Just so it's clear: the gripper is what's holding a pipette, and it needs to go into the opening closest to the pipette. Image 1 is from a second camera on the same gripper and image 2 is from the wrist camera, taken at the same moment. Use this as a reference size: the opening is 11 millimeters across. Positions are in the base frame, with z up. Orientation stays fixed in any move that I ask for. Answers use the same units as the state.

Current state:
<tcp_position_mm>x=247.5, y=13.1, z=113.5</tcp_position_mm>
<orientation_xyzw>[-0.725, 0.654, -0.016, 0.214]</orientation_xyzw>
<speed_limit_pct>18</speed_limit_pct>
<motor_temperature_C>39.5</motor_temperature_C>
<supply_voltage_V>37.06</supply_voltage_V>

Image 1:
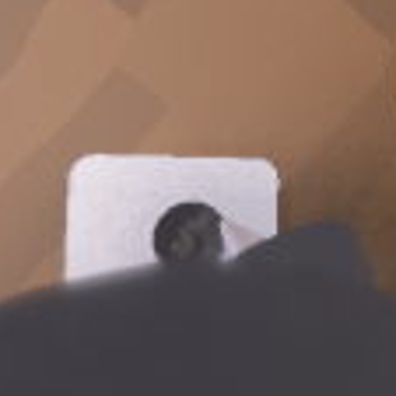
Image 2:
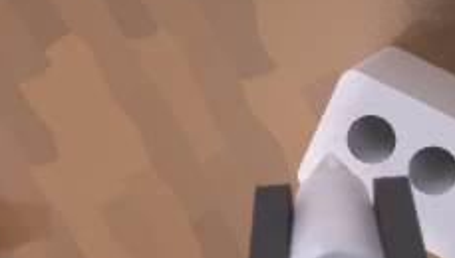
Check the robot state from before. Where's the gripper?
x=247.5, y=13.1, z=113.5

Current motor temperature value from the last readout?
39.5 C

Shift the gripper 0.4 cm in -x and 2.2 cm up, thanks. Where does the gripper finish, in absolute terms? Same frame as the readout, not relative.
x=243.5, y=13.1, z=135.5
